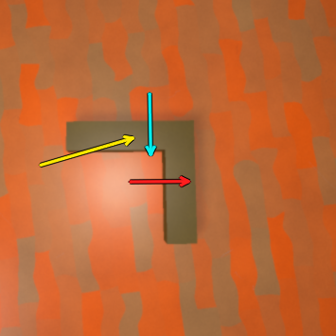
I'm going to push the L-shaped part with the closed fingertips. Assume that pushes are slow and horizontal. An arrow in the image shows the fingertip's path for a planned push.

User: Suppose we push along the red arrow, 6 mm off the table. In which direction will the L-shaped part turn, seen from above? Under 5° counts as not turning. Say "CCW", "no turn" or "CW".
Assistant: CCW
